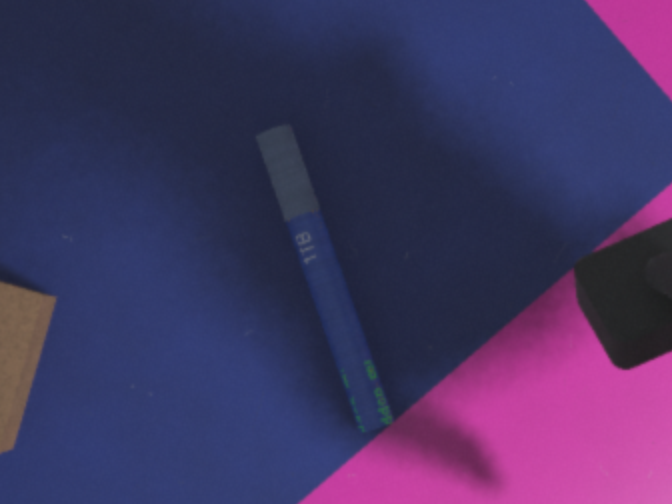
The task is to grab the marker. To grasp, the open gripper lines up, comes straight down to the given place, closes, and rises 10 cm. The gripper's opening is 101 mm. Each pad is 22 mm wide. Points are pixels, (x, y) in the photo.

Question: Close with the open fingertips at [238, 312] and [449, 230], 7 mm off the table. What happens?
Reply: It's held firmly, and lifts cleanly.
